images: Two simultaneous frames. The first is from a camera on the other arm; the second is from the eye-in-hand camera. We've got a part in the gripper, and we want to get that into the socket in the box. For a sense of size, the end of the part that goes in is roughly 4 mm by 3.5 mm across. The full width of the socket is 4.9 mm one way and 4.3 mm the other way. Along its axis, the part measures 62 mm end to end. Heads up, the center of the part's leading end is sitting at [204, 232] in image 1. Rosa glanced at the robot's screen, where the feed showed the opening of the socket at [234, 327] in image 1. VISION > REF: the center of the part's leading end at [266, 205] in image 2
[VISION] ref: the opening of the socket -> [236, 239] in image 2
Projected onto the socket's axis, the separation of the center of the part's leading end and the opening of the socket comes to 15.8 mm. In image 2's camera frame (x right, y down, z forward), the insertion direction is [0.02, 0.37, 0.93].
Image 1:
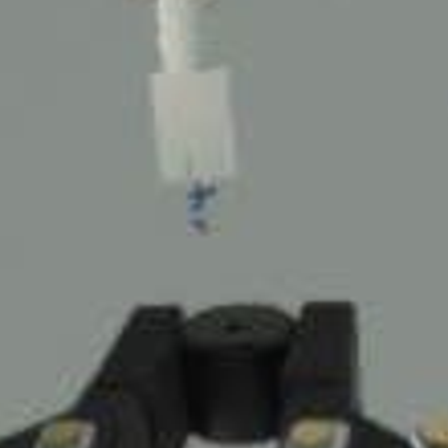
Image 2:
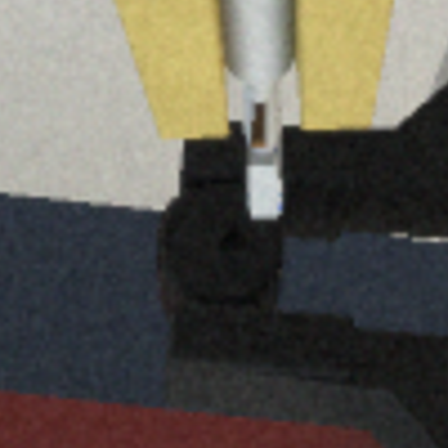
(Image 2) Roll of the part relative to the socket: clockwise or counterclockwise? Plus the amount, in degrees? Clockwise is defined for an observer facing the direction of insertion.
Hard to tell from this view: somewhere between 27 degrees clockwise and 10 degrees counterclockwise. I'd look again from closer, or from another side.
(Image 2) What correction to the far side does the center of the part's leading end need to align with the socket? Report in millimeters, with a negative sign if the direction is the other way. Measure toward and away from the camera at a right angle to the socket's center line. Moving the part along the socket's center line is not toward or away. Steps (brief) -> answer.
Image 2: tip at [266, 205], socket at [236, 239]
Image 1: tip at [204, 232], socket at [234, 327]
Let g be the gap along the axis, d the offset away from image 2's camera, and s the offset to the right in image 2
s ≈ 3.5 mm
In image 2 it looks 4.4 mm out along the axis: 0.39 g + 0.92 d - 0.02 s = 4.4
In image 1 it looks 13.4 mm out along the axis: 0.92 g - 0.1 d - 0.38 s = 13.4
Solving: g = 15.8 mm, d = -1.8 mm
Answer: 1.8
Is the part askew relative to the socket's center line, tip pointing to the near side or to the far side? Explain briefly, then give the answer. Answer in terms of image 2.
If it were straight, the part would be seen about 24° from end-on
It's seen about 23° from end-on
Its rear end leans 24 - 23 = 1° to the near side, so its tip points to the far side
Answer: Far side
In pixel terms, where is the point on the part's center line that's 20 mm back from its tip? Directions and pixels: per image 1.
[189, 86]
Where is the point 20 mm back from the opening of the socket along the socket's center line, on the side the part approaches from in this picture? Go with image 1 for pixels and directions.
[221, 195]
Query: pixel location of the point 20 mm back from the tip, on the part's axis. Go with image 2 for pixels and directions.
[263, 134]
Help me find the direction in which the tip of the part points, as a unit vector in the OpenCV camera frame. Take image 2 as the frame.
[0.08, 0.35, 0.93]
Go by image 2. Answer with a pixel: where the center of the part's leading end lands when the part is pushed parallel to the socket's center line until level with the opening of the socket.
[261, 255]
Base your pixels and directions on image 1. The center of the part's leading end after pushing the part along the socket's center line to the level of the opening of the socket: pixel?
[216, 338]
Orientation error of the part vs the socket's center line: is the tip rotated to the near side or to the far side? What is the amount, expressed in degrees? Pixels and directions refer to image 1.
4 degrees to the near side
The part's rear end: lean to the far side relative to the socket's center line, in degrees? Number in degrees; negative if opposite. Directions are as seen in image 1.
4
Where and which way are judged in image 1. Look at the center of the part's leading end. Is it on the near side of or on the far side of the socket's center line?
Near side
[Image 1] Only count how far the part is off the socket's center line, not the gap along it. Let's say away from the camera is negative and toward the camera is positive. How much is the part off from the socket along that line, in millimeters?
+2.9 mm
